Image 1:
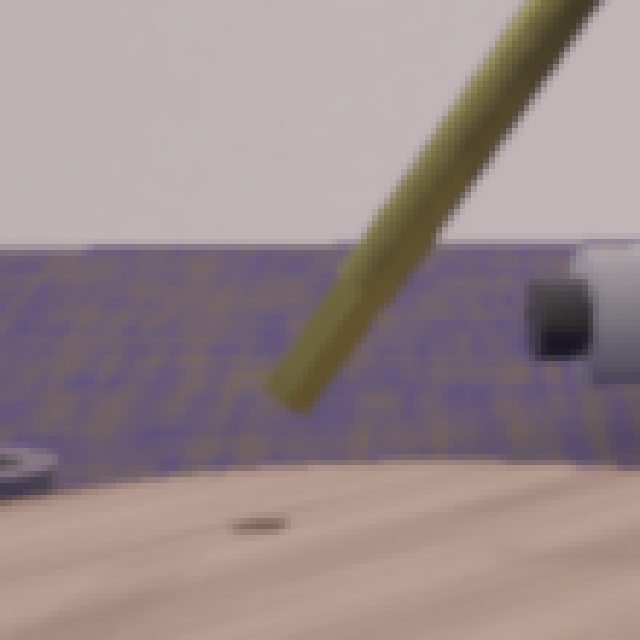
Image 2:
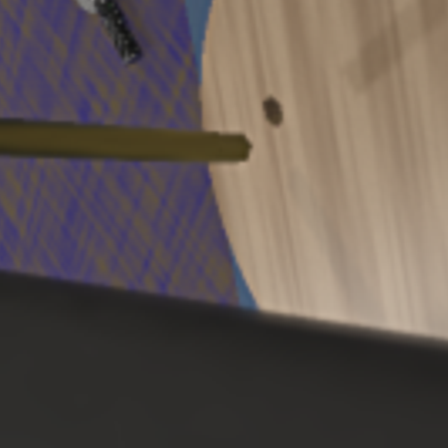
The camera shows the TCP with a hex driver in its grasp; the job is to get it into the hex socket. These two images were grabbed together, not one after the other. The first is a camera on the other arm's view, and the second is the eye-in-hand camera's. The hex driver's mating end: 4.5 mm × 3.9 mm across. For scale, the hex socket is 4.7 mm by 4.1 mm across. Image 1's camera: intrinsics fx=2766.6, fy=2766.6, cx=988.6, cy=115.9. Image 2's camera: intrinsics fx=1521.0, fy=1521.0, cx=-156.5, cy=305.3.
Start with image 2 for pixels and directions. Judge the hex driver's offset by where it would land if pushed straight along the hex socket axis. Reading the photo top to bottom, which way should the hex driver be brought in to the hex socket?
Toward the top
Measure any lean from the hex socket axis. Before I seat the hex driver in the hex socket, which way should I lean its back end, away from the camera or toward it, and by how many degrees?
Away from the camera, by 33.0 degrees.
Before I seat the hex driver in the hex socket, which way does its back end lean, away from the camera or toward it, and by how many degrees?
Toward the camera, by 33.0 degrees.
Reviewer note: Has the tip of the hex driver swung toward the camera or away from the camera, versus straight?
The tip has swung 33.0° away from the camera.
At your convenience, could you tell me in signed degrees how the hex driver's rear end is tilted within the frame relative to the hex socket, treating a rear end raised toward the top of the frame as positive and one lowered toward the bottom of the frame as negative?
+10.4°
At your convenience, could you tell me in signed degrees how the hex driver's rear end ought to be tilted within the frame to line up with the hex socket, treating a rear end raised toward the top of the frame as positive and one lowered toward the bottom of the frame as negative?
-10.4°
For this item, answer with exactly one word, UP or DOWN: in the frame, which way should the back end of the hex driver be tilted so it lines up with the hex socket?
DOWN
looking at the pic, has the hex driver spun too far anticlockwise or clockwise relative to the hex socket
clockwise
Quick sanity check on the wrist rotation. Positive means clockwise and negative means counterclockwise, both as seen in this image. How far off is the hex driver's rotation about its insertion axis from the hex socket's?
18.1°
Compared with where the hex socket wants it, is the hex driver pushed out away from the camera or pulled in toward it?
Pulled in
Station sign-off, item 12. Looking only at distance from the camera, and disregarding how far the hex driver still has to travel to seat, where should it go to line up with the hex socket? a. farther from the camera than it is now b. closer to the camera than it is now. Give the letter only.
a
